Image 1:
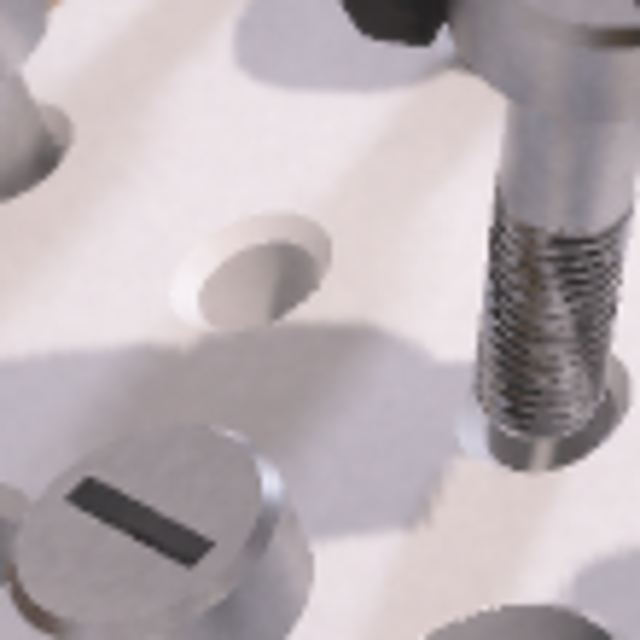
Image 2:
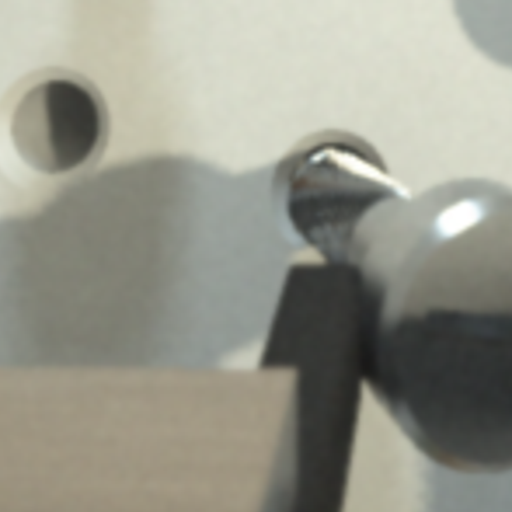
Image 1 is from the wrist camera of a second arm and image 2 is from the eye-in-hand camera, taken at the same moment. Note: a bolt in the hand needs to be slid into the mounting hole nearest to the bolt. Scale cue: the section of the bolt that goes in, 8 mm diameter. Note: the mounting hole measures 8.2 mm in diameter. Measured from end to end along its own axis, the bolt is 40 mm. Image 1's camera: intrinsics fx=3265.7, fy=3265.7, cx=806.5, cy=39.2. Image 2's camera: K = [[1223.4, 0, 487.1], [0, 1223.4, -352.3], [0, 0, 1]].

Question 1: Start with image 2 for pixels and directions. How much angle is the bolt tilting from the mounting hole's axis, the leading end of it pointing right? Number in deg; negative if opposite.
-22

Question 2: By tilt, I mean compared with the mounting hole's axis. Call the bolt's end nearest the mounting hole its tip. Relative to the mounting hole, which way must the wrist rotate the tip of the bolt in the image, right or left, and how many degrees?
Right, 22 degrees

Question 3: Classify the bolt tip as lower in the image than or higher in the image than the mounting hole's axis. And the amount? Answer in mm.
0 mm
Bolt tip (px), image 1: [538, 389]
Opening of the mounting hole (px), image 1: [544, 406]
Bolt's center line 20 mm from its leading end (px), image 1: [567, 179]
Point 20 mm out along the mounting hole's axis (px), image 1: [451, 164]
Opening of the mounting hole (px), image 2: [330, 193]
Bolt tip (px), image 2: [329, 197]
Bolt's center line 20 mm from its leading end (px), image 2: [398, 251]
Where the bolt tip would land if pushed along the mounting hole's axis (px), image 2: [331, 193]
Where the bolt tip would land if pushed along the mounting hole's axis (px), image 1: [544, 406]
